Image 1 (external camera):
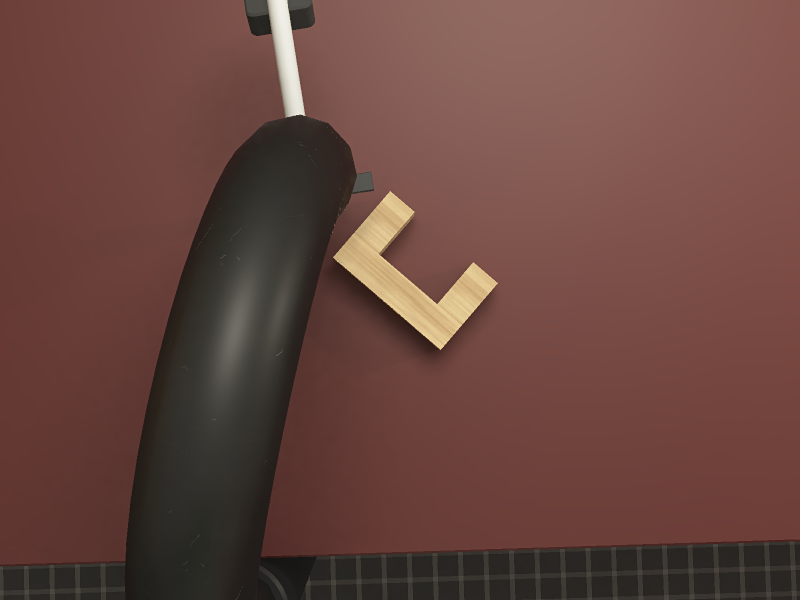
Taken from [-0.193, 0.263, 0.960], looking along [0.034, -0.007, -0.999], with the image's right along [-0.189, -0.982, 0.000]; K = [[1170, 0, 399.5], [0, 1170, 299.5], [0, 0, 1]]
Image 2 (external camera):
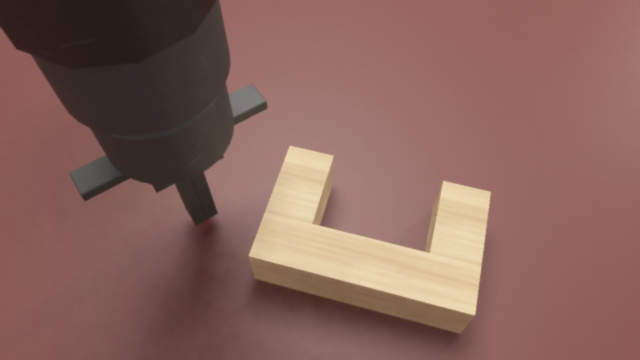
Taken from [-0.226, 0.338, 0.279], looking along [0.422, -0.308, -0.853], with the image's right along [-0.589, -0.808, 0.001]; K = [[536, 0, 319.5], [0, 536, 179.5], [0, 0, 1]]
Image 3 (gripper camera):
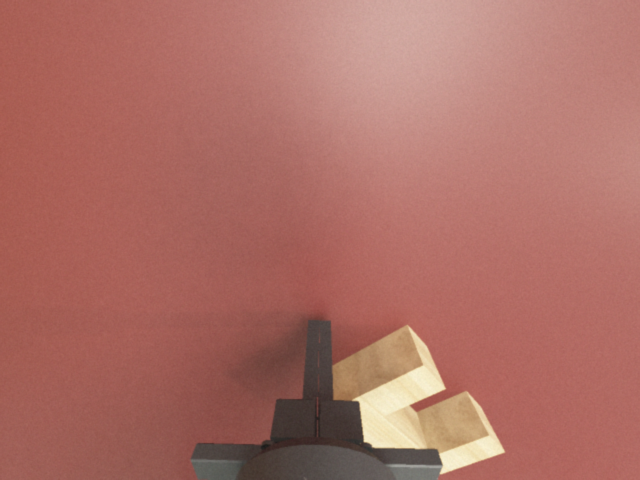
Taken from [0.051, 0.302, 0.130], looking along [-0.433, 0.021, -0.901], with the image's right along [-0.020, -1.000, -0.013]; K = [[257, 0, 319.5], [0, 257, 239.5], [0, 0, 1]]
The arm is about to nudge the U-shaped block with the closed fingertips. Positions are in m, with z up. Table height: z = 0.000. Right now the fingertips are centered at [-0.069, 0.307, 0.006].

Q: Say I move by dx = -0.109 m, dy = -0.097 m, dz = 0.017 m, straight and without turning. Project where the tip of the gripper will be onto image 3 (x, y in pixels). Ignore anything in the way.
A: [450, 451]

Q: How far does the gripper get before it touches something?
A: About 0.033 m

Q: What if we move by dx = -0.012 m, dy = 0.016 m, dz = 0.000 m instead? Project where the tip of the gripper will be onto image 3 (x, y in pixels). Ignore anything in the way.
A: [295, 339]
